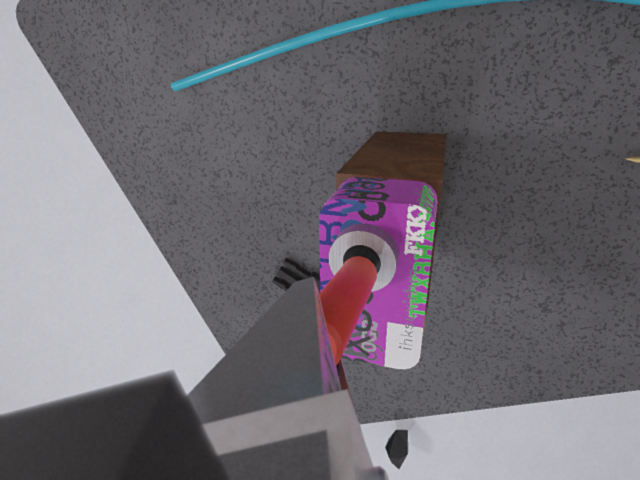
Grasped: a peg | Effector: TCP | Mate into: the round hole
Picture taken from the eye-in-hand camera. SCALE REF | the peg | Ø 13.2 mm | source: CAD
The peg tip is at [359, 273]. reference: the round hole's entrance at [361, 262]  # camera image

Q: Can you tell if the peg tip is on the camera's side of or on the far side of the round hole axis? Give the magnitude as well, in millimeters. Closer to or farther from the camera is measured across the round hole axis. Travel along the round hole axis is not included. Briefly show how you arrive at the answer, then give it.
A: Tip at [359, 273], round hole at [361, 262]
Gap along the axis ≈ 6.4 mm
Pushed straight in, it lands at [362, 265]
Its miss has a component of 1.9 px away from the camera
Scale that way ≈ 2.29 px/mm
Offset = 1.9 / 2.29 = 0.8 mm
=> Far side, 0.8 mm

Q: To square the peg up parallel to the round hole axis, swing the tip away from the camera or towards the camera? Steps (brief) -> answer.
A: Tip at [359, 273]
30 mm back along its center line: [341, 301]
If it were straight, that would be at [339, 320]
The difference has a component of 17.2 px towards the camera
At about 2.7 px/mm, that's 17.2 / 2.7 = 6.4 mm
Its rear end leans asin(6.4 / 30) = 12° that way, so its tip points away from the camera
=> Towards
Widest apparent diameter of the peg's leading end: 30 px
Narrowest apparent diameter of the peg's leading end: 28 px
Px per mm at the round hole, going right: 2.7
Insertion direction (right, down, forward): [0.29, -0.41, 0.87]
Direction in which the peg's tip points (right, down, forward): [0.27, -0.20, 0.94]
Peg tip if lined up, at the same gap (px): [358, 270]
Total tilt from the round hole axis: 13 degrees
